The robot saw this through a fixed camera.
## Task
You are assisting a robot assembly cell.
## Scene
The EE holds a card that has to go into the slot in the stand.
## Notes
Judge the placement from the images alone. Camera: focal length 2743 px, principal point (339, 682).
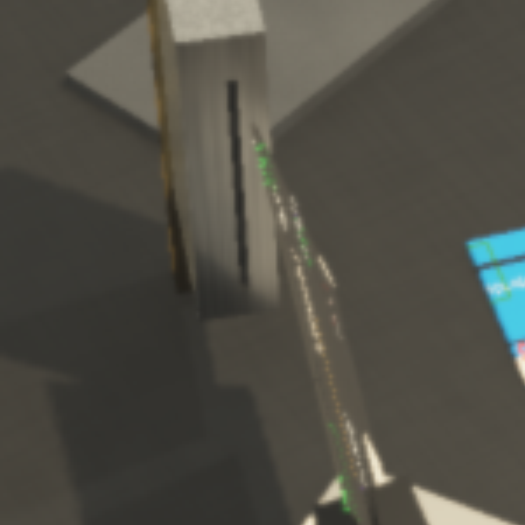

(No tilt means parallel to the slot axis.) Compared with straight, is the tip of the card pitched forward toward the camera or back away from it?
The tip is pitched forward toward the camera.
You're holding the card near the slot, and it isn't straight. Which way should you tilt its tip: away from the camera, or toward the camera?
away
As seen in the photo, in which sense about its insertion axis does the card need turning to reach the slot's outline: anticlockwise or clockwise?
clockwise
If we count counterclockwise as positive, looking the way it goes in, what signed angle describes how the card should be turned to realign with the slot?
-16°
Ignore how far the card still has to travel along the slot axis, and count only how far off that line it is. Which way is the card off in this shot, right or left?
It's off to the right.
